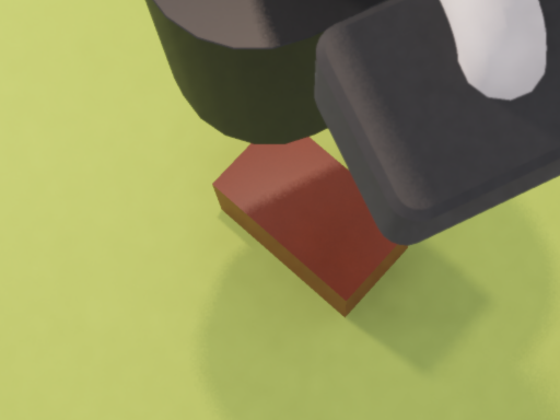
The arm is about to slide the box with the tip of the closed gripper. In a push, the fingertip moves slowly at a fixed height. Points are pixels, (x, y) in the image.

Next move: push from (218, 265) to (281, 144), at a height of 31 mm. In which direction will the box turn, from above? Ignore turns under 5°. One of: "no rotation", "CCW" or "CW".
CW
